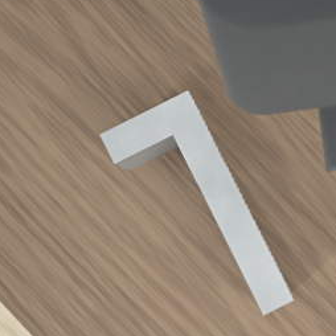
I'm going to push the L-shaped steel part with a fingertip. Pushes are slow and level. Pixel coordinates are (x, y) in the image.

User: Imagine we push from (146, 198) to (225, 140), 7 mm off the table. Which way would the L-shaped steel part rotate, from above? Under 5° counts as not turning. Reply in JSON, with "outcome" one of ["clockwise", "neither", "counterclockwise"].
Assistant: {"outcome": "clockwise"}
